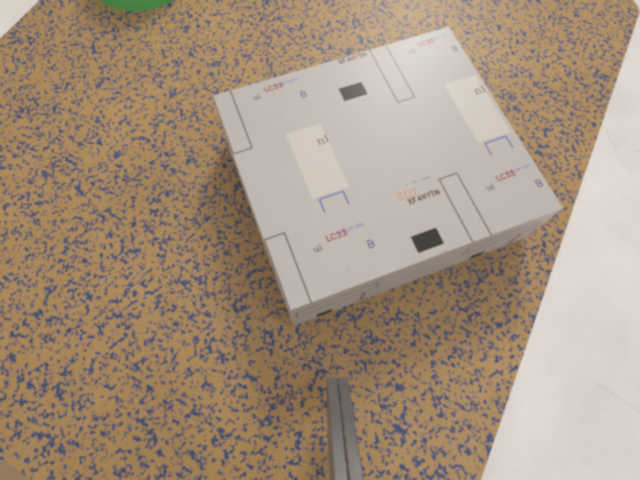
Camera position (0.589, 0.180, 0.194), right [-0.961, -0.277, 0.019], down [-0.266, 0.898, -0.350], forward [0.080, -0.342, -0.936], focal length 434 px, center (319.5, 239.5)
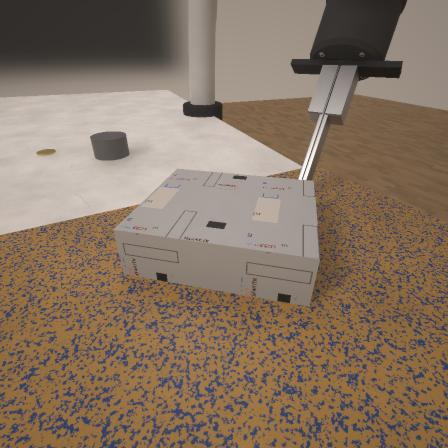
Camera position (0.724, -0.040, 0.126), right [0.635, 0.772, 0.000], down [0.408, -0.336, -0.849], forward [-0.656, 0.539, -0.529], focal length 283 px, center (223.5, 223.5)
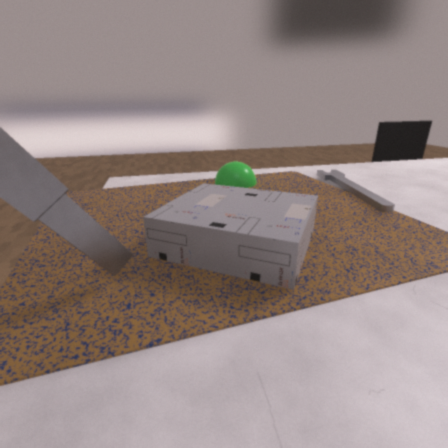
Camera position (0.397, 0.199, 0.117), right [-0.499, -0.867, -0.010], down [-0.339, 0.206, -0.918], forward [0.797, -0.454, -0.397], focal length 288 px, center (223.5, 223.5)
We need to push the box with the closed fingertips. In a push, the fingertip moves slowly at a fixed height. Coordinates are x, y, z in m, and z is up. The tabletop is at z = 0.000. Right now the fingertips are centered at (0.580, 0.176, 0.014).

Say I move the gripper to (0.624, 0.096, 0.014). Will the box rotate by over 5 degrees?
Yes
